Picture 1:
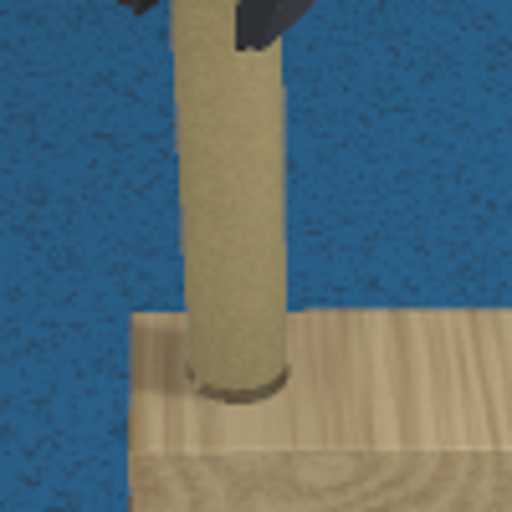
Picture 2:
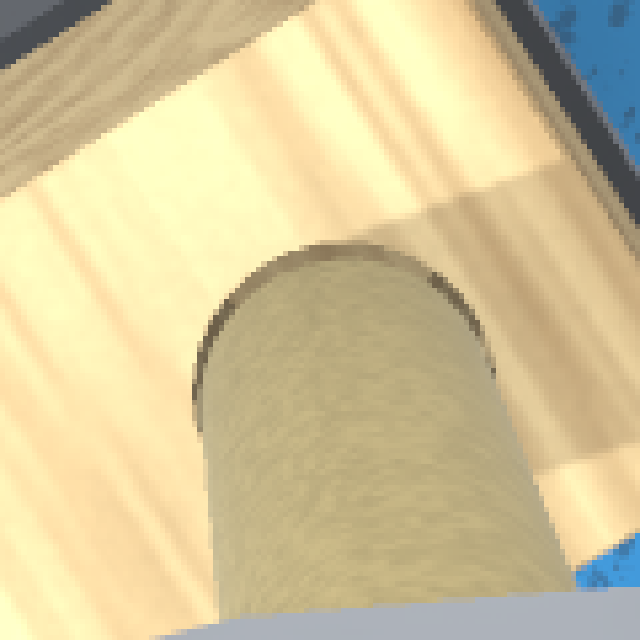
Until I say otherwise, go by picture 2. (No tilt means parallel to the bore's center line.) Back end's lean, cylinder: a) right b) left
a
